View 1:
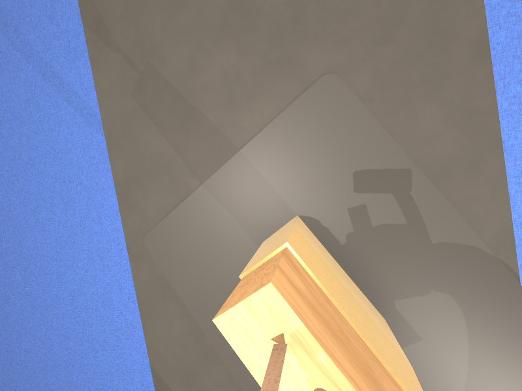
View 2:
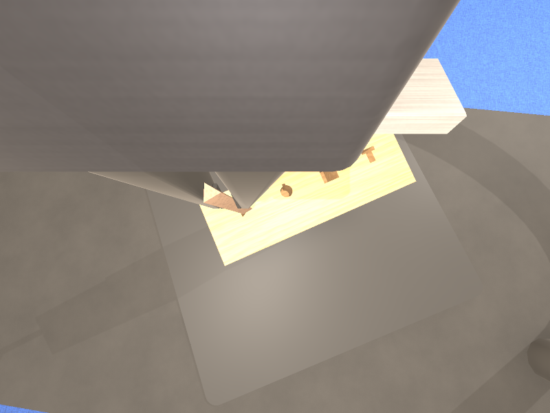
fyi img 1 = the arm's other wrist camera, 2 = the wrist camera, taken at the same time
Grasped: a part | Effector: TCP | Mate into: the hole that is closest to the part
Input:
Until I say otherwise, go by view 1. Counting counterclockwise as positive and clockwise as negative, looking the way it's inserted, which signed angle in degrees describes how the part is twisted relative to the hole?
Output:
-24°

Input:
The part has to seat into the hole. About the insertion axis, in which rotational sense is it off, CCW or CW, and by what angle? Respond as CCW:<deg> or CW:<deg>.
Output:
CW:24

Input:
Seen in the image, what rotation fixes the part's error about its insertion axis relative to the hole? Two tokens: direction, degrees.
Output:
anticlockwise 24

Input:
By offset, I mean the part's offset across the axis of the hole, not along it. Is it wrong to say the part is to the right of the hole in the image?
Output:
No

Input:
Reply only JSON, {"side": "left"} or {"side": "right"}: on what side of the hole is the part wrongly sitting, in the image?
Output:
{"side": "right"}

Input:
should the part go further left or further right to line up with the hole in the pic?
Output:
further left

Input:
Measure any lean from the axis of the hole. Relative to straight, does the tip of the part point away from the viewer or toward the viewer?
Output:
away

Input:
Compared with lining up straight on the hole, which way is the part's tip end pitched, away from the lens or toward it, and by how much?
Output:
Away from the lens, 6°

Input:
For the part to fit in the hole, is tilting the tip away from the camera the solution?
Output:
No

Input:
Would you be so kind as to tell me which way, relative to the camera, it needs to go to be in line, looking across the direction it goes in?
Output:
Toward the camera
